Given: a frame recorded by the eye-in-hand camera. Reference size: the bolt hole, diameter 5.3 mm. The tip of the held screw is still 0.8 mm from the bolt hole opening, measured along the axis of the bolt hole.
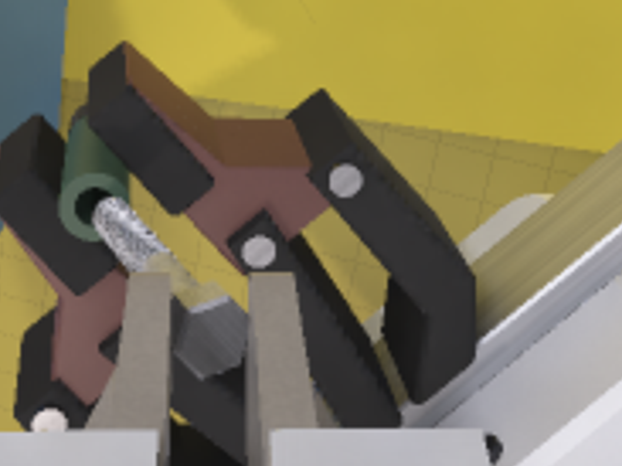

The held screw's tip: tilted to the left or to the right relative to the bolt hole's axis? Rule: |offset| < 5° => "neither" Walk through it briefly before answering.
Tip at (110, 215)
30 mm back along its center line: (188, 306)
If it were straight, that would be at (107, 324)
The difference has a component of 80.6 px to the right
At about 9.5 px/mm, that's 80.6 / 9.5 = 8.5 mm
Its back end leans asin(8.5 / 30) = 16° that way, so its tip points to the left
Final answer: left

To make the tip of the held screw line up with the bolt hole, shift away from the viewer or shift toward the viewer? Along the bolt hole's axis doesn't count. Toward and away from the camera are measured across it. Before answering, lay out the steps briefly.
Tip at (110, 215), bolt hole at (94, 207)
Gap along the axis ≈ 0.8 mm
Pushed straight in, it lands at (110, 213)
Its miss has a component of 6.1 px away from the viewer
Scale that way ≈ 7.51 px/mm
Offset = 6.1 / 7.51 = 0.8 mm
Final answer: toward

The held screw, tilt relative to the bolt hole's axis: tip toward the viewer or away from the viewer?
away

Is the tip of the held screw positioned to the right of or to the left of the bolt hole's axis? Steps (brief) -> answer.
Tip at (110, 215), bolt hole at (94, 207)
Gap along the axis ≈ 0.8 mm
Pushed straight in, it lands at (110, 213)
Its miss has a component of 15.9 px to the right
Scale that way ≈ 7.91 px/mm
Offset = 15.9 / 7.91 = 2.0 mm
Final answer: right

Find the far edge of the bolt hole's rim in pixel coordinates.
(94, 226)

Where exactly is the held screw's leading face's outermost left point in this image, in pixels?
(91, 217)

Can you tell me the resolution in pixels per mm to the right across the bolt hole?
7.9

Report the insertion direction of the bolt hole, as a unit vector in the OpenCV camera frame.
[-0.11, -0.15, 0.98]

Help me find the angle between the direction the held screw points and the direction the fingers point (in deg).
26°

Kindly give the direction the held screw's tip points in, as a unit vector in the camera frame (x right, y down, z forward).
[-0.39, -0.10, 0.92]

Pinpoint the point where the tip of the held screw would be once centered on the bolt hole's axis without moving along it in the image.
(94, 209)
